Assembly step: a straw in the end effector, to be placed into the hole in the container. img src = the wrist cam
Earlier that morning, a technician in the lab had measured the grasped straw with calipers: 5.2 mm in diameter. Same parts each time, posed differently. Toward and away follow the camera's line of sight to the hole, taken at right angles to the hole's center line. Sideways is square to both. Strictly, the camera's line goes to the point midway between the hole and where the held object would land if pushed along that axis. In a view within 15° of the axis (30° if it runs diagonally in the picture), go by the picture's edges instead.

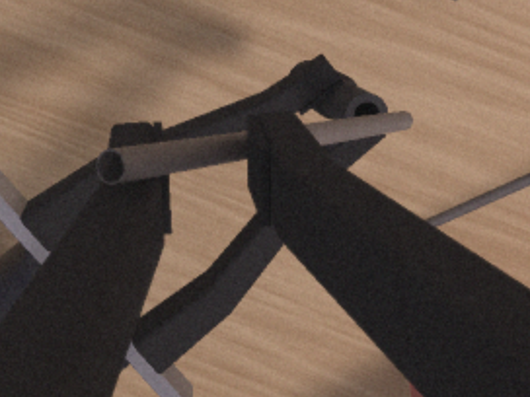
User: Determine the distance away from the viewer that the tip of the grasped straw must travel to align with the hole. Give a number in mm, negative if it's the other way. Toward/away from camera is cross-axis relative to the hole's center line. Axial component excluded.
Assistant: -3
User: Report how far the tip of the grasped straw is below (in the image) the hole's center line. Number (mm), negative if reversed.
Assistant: -3
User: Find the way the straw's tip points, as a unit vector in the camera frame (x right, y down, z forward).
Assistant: [0.54, -0.06, 0.84]

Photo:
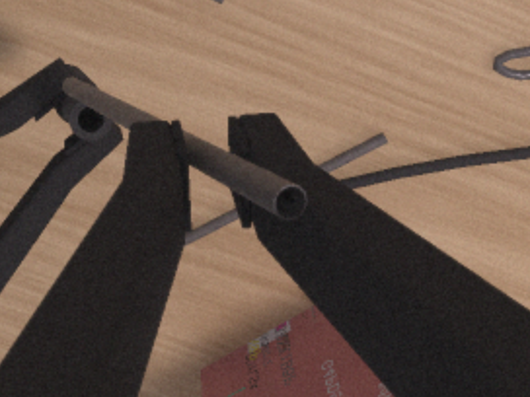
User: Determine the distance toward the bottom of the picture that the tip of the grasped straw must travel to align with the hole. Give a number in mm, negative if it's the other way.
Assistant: 10
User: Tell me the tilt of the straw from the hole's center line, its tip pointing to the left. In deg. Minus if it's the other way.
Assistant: 8
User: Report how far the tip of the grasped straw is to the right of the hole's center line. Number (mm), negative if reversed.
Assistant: -6
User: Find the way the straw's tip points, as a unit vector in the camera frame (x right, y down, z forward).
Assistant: [-0.27, -0.17, 0.95]

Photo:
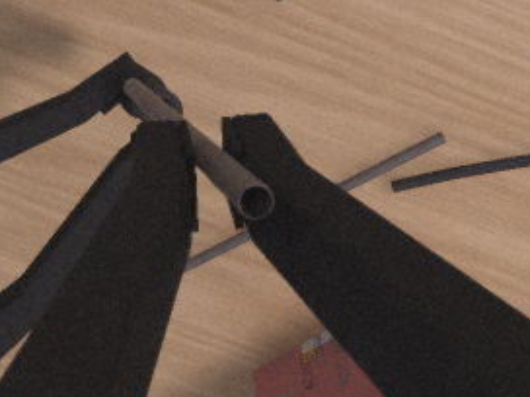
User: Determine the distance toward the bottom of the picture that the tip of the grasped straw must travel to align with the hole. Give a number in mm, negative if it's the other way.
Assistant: 7
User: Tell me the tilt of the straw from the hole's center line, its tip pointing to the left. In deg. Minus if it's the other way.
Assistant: 0
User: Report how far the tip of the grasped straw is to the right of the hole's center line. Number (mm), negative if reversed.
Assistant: -8
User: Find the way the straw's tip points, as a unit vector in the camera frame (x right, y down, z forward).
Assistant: [-0.11, -0.17, 0.98]

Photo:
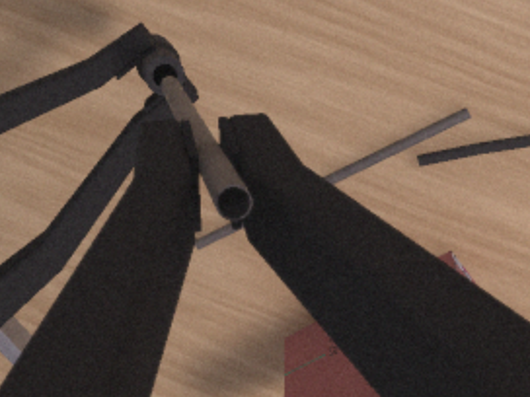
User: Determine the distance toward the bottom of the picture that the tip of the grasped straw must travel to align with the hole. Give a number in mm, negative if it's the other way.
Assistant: 0
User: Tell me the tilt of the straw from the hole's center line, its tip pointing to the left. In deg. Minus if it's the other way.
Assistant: 0
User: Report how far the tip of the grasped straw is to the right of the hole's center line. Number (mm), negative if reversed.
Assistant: 0
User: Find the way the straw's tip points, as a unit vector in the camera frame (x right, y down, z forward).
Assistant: [-0.01, -0.17, 0.99]
